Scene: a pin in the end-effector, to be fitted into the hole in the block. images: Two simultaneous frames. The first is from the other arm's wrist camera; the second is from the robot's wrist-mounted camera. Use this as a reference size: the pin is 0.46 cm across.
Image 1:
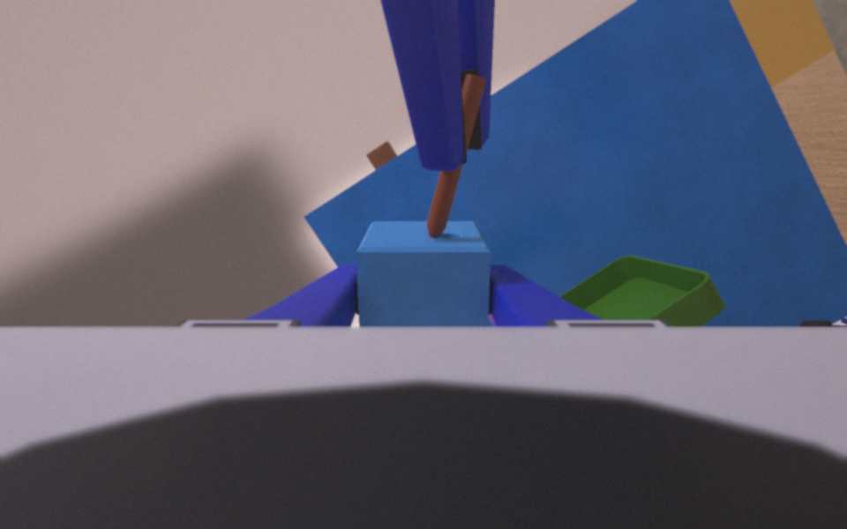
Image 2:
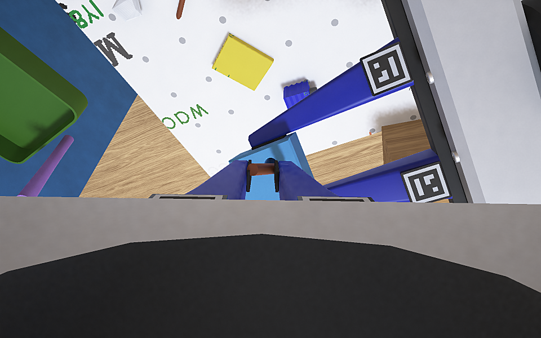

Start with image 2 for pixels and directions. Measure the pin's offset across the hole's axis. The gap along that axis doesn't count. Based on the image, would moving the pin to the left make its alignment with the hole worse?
No
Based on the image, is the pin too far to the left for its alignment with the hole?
No
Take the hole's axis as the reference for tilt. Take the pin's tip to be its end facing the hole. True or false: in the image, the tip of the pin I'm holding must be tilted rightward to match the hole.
False
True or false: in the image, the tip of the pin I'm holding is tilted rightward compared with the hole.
True
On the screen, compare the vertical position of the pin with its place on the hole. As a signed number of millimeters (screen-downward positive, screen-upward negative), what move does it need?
-1 mm
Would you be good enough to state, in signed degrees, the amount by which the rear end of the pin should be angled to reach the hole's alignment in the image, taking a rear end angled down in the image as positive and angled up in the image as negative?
+13°
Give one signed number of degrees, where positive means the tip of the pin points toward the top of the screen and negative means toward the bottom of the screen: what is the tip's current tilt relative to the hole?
-13
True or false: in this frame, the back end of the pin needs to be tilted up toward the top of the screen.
False
